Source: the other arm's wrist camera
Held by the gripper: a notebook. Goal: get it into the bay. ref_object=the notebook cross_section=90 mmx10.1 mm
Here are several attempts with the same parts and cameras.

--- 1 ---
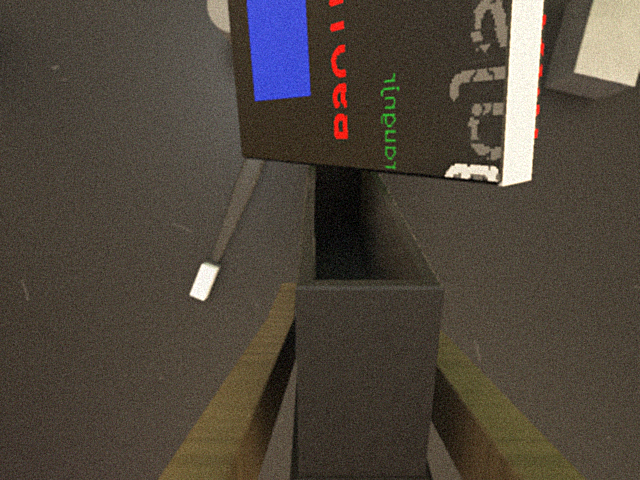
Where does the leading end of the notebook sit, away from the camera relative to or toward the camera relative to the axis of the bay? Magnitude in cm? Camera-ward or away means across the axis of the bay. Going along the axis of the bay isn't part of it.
0.5 cm away
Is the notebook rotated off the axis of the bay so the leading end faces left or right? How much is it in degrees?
3.3 degrees right
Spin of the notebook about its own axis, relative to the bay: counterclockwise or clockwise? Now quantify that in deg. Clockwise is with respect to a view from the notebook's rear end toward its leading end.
36.0 degrees counterclockwise
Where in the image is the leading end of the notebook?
(345, 165)
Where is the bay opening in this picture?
(347, 192)

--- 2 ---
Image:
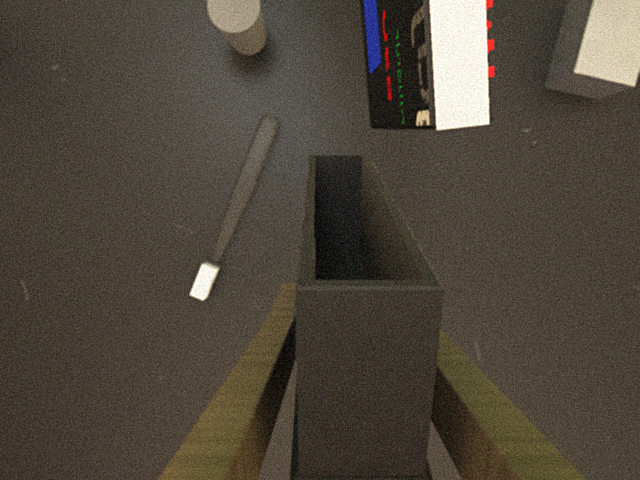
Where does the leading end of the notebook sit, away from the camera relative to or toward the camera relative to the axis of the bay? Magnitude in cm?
1.4 cm away
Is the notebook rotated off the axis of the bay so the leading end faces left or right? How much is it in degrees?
7.4 degrees right
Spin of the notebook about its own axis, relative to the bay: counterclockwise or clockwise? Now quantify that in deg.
0.0 degrees
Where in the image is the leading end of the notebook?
(409, 127)
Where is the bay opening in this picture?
(347, 192)

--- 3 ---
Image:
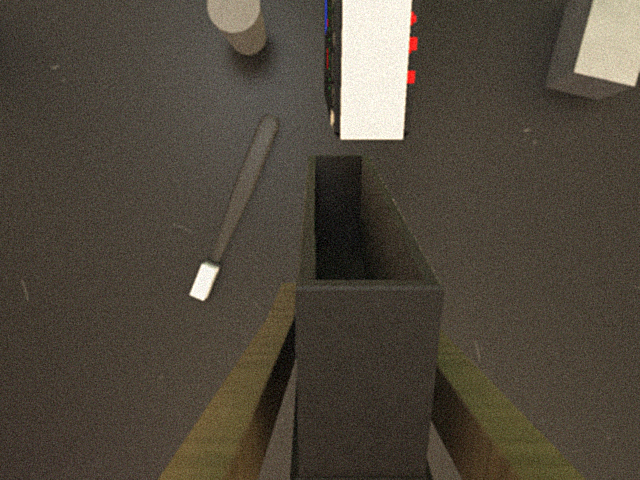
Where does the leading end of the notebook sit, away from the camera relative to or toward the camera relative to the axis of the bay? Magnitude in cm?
0.0 cm
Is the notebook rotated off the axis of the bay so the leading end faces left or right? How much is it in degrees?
0.0 degrees
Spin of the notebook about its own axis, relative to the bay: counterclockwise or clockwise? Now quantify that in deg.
0.0 degrees
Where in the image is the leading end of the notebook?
(349, 109)
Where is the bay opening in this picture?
(347, 192)

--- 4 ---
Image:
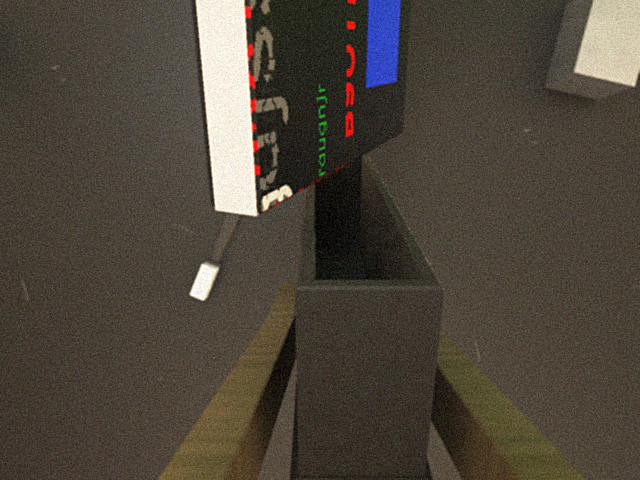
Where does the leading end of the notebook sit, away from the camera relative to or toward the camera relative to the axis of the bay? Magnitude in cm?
0.9 cm away
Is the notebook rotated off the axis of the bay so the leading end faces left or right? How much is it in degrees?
0.4 degrees right
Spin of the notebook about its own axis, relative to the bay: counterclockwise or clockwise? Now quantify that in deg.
24.2 degrees clockwise
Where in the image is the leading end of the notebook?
(336, 159)
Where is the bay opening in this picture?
(347, 192)

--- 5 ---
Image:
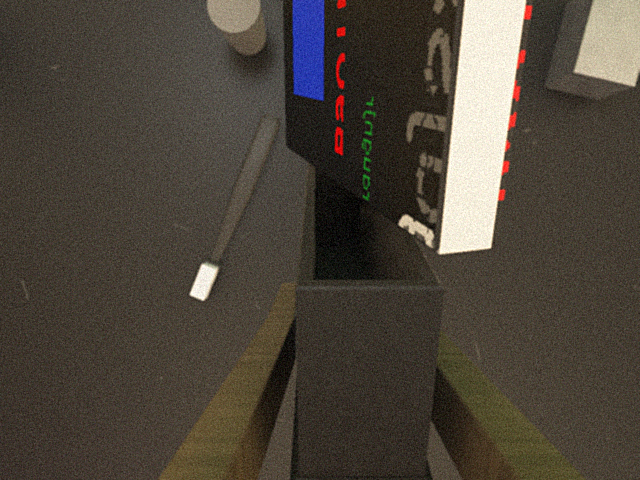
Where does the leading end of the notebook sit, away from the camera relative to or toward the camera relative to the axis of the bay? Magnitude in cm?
0.3 cm toward
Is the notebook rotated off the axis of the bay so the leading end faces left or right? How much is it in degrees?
0.2 degrees left
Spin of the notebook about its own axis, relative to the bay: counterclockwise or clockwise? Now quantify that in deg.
16.4 degrees counterclockwise
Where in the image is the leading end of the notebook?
(352, 179)
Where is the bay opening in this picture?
(347, 192)

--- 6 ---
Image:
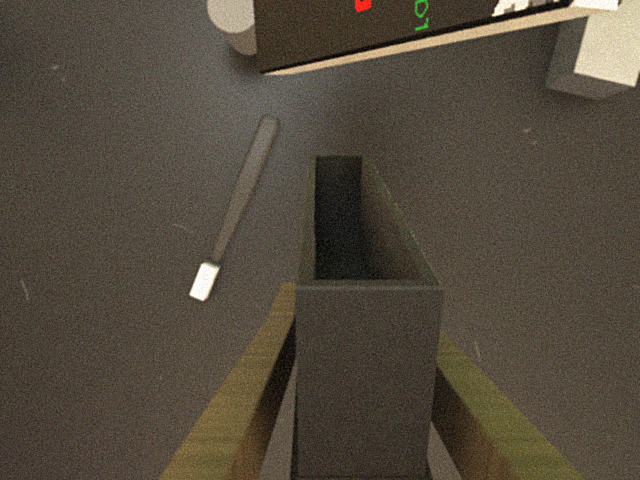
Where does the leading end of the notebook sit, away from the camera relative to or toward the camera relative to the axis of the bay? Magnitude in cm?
0.7 cm toward
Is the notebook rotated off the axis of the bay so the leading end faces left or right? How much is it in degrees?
3.2 degrees right
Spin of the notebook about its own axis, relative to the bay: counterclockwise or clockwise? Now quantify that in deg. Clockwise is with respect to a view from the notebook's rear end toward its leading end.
29.9 degrees counterclockwise
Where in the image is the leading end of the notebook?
(370, 54)
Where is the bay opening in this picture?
(347, 192)

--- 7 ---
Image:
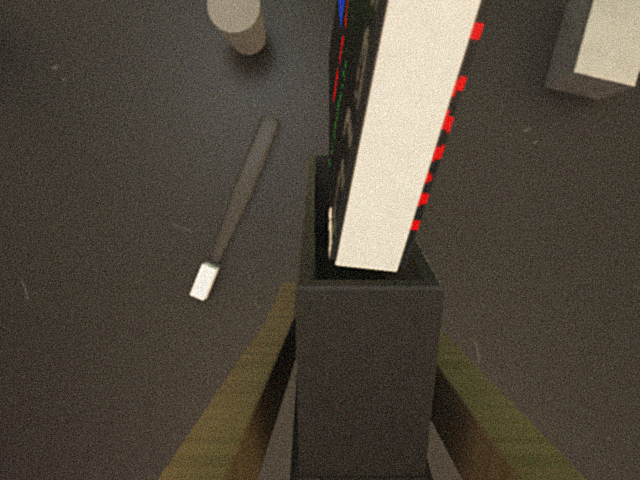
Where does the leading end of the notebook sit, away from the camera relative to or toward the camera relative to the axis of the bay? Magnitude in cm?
0.8 cm toward
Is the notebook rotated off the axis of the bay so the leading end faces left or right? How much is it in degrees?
8.5 degrees left
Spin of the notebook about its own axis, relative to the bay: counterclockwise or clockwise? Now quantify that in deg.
0.0 degrees
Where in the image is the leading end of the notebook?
(352, 125)
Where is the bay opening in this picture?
(347, 192)

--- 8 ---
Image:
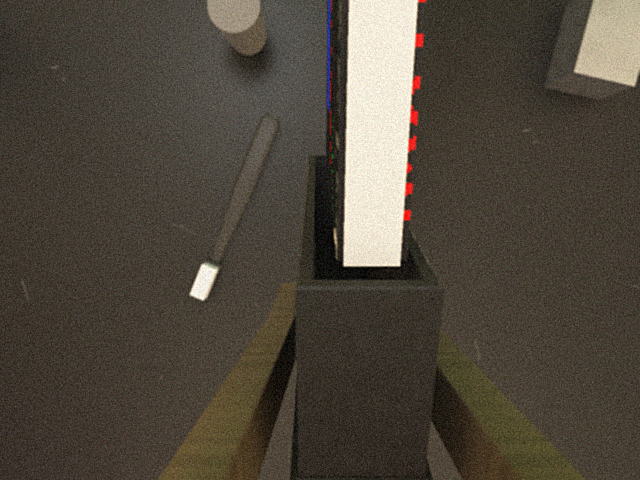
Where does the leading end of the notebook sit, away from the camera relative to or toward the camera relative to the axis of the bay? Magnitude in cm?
0.0 cm
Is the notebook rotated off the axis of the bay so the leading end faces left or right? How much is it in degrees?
0.0 degrees
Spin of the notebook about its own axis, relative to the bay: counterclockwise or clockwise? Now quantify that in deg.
0.0 degrees
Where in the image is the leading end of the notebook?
(350, 189)
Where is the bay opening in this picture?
(347, 192)
